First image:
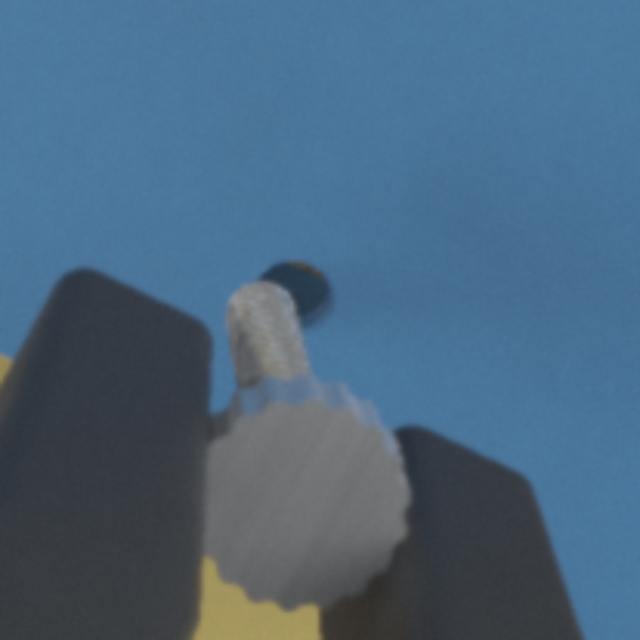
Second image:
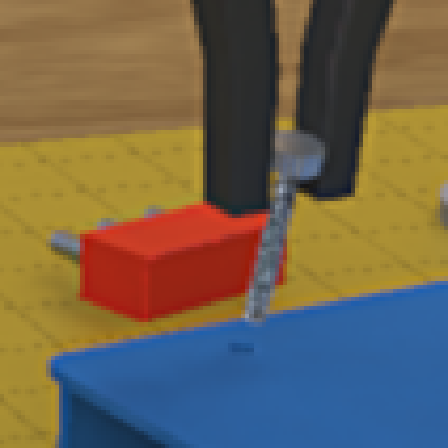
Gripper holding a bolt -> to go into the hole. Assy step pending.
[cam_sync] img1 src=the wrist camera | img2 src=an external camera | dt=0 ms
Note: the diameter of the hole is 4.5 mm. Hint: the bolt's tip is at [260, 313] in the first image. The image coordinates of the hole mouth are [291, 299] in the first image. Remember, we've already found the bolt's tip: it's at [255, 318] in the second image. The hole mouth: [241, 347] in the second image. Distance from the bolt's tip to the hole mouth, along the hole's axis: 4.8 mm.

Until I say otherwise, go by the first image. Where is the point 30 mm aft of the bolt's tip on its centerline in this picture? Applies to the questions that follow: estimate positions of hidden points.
[295, 481]

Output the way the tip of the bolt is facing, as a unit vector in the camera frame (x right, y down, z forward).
[-0.07, -0.12, 0.99]

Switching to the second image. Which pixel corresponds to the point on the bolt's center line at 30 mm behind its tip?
[292, 161]

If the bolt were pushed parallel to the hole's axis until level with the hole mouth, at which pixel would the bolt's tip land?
[253, 345]

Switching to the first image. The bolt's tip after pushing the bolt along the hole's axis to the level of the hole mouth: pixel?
[261, 277]

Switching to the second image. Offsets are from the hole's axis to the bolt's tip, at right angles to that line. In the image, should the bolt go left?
Yes

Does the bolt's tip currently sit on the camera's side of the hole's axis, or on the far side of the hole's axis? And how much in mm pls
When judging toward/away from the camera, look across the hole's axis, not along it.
far side, 1 mm

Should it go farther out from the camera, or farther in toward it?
Farther in toward the camera, 1 mm.

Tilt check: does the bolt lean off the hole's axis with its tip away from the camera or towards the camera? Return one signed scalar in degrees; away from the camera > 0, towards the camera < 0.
8.8

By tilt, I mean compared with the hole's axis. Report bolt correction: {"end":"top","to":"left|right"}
{"end":"top","to":"left"}

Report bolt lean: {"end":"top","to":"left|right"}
{"end":"top","to":"right"}

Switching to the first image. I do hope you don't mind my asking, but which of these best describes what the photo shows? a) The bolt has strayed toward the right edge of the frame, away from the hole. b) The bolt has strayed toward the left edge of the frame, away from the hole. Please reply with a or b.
b

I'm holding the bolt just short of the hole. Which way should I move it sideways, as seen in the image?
Right.
